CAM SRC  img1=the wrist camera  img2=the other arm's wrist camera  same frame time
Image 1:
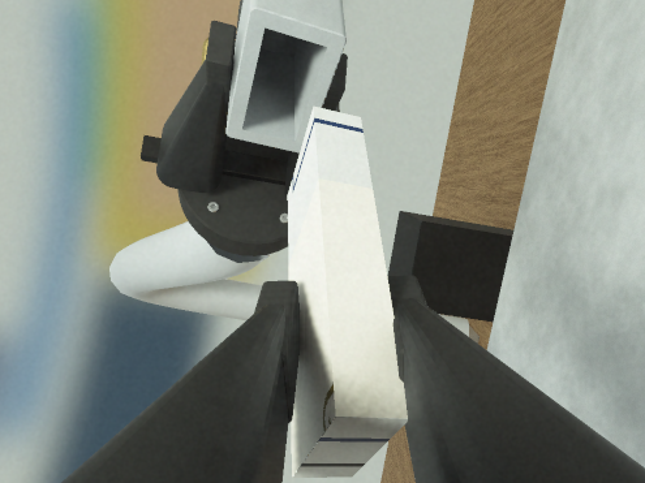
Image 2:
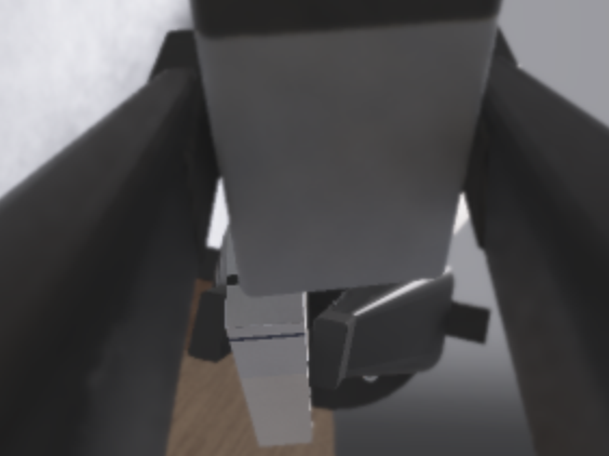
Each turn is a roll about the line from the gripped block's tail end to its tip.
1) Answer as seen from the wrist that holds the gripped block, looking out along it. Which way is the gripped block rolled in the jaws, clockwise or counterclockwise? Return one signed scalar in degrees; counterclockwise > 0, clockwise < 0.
-18

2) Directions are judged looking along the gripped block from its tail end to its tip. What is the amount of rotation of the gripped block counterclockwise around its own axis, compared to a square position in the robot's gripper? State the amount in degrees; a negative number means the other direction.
-18
